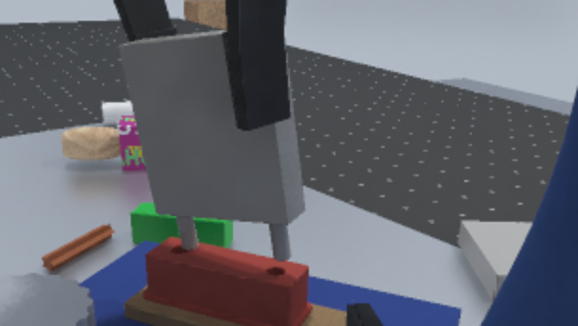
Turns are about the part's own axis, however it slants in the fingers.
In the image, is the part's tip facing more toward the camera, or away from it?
Away
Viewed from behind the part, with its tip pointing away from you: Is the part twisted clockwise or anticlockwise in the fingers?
Anticlockwise
